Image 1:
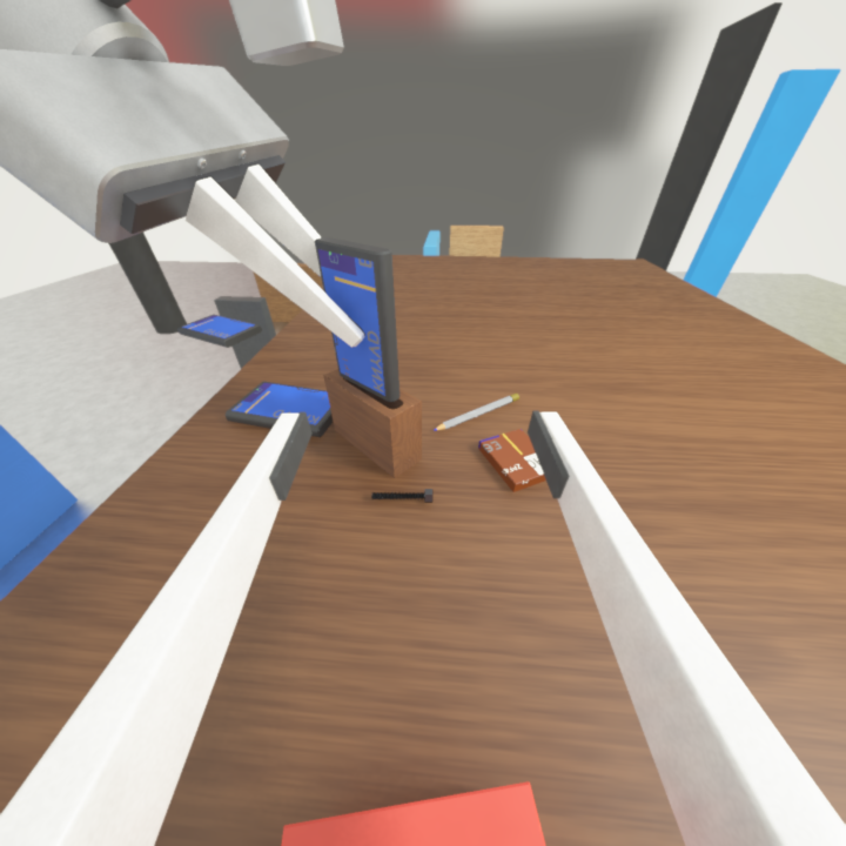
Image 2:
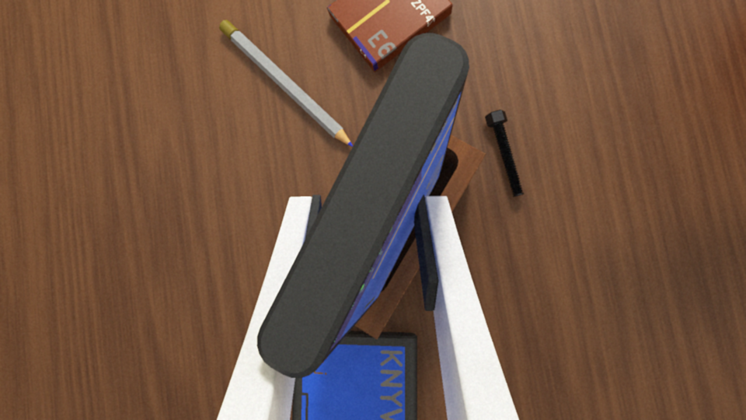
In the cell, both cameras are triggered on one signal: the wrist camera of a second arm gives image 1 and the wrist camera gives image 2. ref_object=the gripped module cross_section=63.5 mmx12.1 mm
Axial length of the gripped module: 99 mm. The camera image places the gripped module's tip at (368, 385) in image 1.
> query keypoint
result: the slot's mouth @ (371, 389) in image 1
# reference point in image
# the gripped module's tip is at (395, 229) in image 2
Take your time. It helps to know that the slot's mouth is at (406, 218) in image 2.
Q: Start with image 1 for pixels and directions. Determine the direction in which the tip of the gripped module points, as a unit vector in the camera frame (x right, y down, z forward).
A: [0.00, 0.78, 0.63]

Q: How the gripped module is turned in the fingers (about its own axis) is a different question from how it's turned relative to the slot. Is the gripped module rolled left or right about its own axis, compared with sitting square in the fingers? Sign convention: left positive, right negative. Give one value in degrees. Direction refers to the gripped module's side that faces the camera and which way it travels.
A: 27

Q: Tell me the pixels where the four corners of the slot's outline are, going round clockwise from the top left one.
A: (340, 377), (353, 371), (406, 403), (392, 411)

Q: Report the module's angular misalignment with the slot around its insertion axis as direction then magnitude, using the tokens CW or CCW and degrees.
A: CCW 4

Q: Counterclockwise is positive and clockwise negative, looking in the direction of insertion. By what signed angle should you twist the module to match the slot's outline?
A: -4°

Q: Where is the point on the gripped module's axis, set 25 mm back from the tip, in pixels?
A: (364, 356)

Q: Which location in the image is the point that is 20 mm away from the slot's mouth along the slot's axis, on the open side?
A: (368, 366)

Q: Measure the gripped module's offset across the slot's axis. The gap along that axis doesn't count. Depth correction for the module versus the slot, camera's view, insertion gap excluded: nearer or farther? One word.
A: nearer

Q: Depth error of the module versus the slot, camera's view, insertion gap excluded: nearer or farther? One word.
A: farther

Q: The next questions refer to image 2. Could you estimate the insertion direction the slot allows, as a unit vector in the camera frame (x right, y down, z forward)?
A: [0.11, 0.10, 0.99]

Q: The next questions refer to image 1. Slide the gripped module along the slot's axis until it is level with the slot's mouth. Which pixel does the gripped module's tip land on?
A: (368, 385)

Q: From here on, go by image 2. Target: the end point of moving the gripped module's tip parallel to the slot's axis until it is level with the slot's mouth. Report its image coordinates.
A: (395, 229)

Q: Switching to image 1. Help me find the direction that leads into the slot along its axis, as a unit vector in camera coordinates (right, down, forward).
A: [0.00, 0.78, 0.62]

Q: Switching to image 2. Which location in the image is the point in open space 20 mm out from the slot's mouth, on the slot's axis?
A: (405, 214)

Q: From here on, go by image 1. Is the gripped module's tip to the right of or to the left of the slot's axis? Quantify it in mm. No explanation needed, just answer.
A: 2 mm left

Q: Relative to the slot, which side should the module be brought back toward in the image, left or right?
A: Right

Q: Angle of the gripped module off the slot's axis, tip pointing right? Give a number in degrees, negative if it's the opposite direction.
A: 0

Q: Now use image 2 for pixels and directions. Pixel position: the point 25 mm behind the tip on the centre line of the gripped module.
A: (390, 226)
